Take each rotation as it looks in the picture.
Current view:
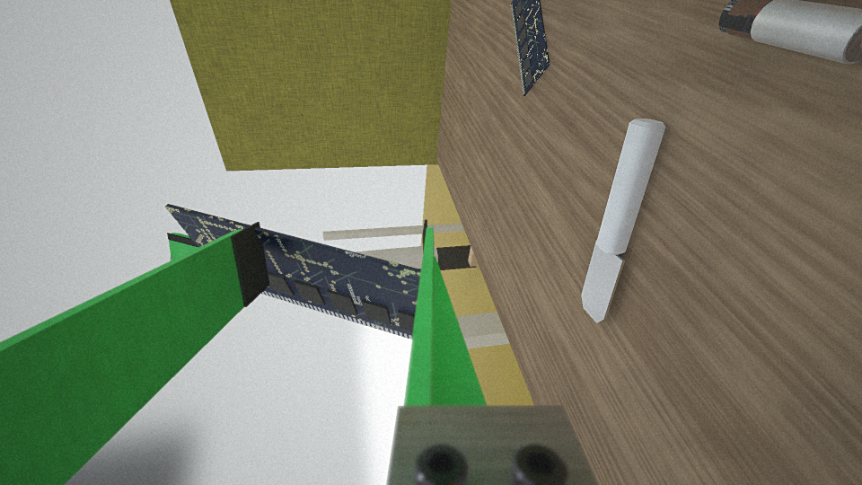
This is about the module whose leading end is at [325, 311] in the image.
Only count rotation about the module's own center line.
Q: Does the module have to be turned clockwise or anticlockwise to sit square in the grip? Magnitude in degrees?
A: anticlockwise, 18 degrees
